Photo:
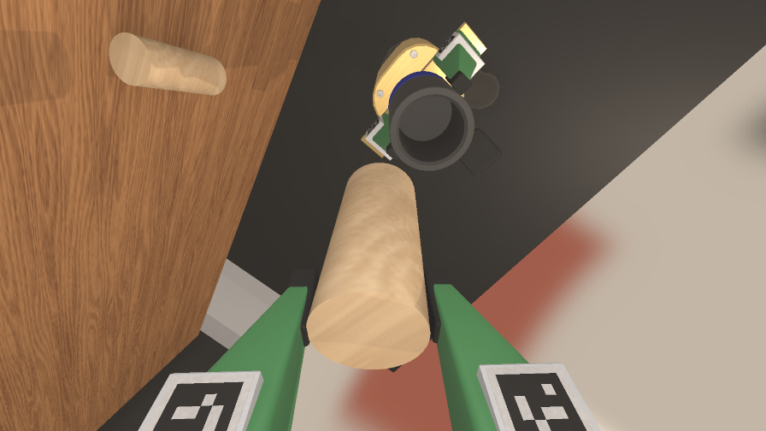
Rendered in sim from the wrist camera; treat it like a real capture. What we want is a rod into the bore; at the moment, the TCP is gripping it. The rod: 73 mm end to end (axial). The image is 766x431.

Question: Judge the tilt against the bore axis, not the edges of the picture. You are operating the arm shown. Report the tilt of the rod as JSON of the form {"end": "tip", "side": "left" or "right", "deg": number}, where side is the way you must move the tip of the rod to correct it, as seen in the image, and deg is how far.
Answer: {"end": "tip", "side": "left", "deg": 1.8}
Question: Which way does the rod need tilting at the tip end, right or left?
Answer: Left
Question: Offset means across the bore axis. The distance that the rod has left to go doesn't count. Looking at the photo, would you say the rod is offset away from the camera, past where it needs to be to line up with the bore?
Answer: Yes
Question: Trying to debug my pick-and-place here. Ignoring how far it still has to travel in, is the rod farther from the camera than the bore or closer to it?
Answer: Farther
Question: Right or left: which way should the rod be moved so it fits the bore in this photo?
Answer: right
